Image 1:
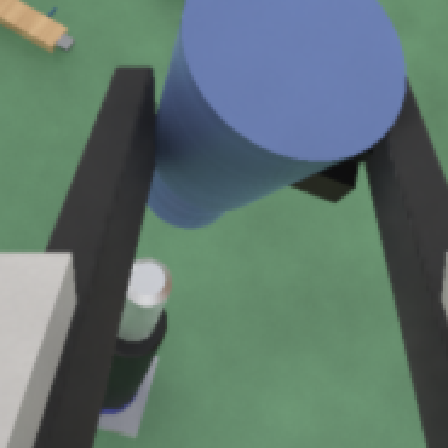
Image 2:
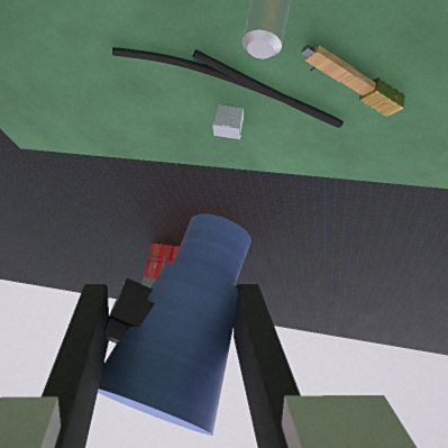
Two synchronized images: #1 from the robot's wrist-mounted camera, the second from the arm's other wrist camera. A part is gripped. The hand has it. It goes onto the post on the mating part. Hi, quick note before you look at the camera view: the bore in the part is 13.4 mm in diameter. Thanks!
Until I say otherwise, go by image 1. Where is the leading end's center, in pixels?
(186, 182)
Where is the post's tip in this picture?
(148, 279)
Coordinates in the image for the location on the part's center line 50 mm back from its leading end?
(288, 61)
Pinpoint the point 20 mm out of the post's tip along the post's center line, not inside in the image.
(158, 249)
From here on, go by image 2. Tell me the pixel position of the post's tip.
(260, 49)
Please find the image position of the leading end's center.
(221, 230)
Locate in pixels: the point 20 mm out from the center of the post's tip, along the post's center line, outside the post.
(247, 106)
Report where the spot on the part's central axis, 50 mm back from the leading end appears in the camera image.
(156, 397)
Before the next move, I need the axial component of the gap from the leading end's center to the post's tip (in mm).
61.0 mm
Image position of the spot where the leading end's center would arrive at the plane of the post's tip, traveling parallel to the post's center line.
(262, 45)
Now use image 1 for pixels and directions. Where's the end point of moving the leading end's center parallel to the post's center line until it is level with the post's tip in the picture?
(147, 287)
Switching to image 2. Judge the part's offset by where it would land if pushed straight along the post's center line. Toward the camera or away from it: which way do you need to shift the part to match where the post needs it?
Away
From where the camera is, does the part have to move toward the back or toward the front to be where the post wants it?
back
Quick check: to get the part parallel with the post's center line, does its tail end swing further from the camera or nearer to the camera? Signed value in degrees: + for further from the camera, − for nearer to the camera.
3
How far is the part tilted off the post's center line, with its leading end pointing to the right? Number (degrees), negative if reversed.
8
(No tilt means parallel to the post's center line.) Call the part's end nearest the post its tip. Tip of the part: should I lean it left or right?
Left.
